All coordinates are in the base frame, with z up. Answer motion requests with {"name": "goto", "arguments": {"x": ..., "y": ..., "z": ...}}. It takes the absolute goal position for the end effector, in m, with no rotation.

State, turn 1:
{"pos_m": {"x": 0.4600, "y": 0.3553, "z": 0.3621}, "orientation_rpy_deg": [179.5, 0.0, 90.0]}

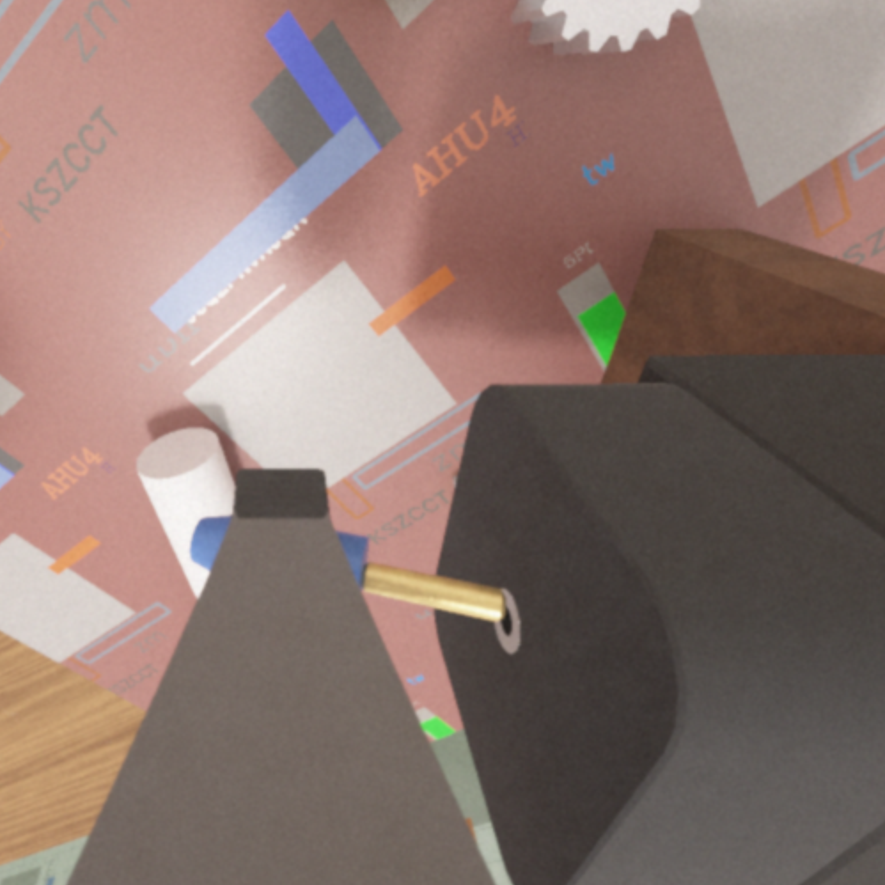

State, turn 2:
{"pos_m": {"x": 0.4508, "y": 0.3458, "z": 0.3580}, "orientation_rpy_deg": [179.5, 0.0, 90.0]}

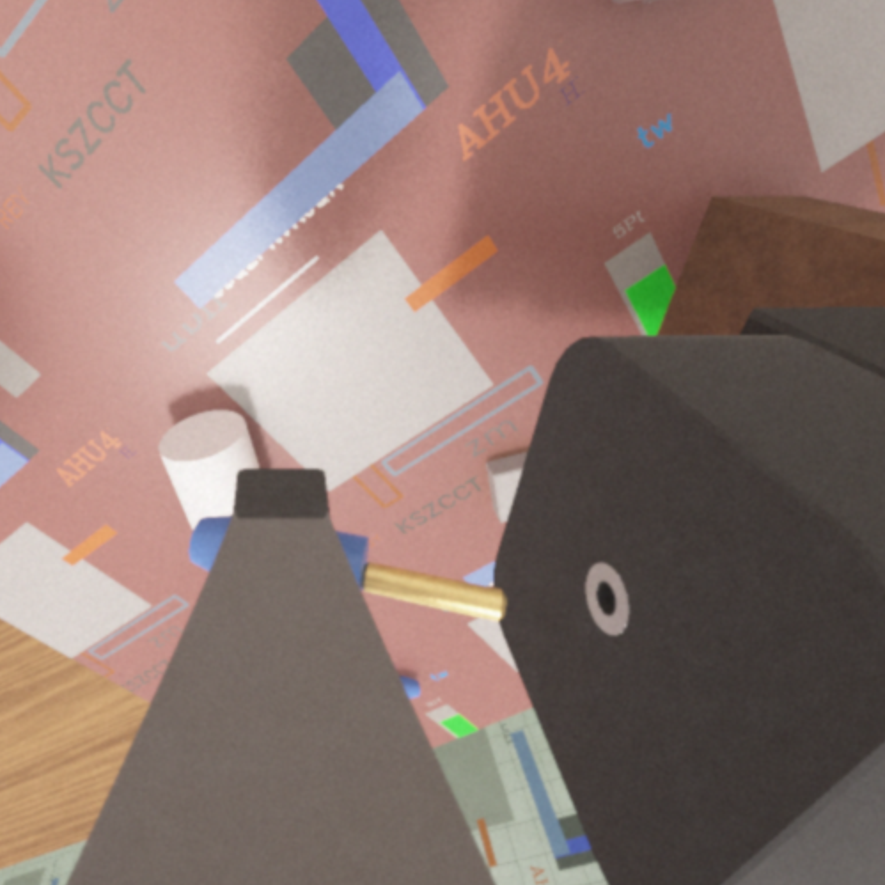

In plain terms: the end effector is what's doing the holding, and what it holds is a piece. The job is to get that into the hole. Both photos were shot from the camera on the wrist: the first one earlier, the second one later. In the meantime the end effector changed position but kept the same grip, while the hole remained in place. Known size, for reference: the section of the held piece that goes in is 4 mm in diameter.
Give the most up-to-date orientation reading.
[179.5, 0.0, 90.0]
